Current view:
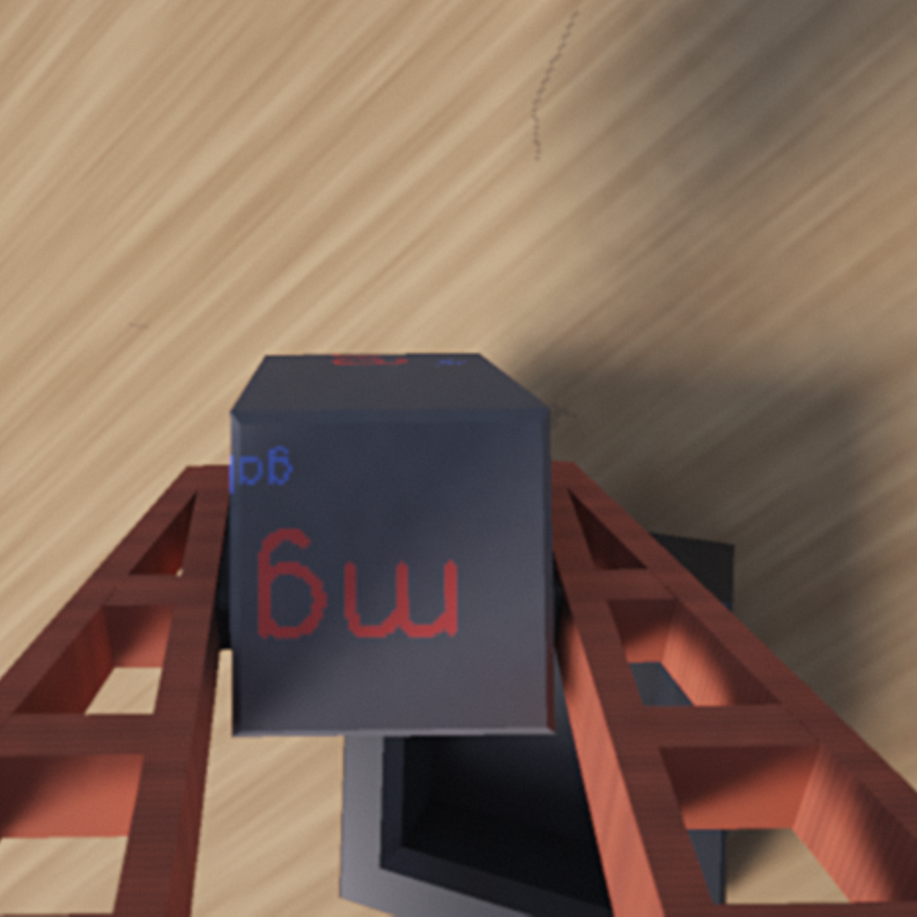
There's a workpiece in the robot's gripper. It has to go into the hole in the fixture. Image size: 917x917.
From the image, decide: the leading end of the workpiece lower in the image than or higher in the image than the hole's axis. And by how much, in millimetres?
32.5 mm higher
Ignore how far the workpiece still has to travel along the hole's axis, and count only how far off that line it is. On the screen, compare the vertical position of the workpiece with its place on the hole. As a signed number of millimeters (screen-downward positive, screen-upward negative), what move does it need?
+32.5 mm
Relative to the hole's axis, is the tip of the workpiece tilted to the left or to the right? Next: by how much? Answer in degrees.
24° left
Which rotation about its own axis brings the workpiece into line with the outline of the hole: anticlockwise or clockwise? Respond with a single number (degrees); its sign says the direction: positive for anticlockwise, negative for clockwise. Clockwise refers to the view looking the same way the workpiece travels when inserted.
-2
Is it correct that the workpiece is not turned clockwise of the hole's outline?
Yes
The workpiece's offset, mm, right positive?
-14.1 mm
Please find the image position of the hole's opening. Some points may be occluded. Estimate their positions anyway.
(519,763)
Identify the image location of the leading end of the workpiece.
(372,459)
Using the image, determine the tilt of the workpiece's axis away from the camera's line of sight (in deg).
13
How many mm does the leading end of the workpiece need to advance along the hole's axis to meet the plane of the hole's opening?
6.8 mm
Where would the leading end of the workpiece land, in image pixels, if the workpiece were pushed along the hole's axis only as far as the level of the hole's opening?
(394,447)
